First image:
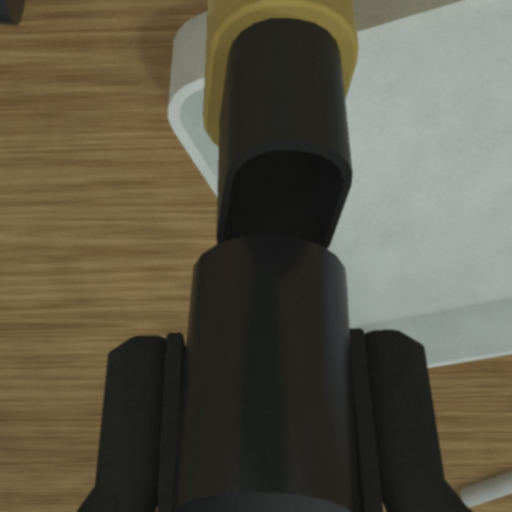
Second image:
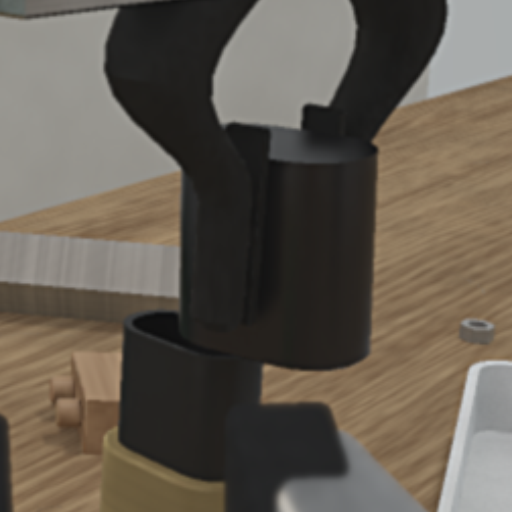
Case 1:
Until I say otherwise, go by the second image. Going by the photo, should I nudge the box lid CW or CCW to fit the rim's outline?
Nudge it 9° CW.
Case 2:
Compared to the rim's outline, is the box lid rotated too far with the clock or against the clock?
against
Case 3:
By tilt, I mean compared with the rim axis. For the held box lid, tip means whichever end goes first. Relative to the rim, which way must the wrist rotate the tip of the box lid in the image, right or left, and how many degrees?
Left, 2 degrees
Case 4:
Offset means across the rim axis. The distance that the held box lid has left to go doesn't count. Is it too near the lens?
Yes
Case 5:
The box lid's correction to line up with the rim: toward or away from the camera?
Away
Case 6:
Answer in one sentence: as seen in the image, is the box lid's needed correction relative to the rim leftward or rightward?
Its needed correction is leftward.
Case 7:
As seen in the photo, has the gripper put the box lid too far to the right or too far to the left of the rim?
It has put it too far to the right.
